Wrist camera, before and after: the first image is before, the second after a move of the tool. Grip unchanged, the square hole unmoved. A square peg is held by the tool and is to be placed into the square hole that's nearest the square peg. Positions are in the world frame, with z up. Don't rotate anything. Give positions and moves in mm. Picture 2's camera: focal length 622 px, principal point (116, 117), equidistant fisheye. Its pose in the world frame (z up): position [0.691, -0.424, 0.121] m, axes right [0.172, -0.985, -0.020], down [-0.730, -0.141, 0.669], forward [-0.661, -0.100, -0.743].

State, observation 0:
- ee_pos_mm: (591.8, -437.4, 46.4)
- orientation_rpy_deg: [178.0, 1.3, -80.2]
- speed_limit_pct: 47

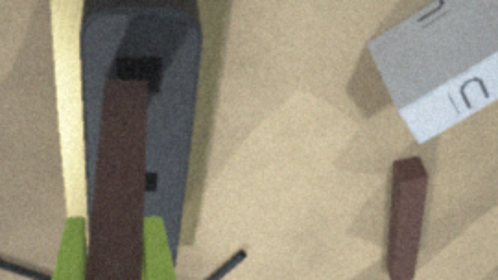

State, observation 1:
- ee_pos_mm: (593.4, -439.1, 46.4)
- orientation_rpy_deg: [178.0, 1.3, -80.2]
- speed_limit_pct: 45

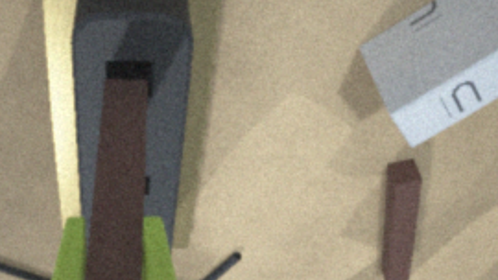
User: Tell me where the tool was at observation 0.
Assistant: (591.8, -437.4, 46.4)
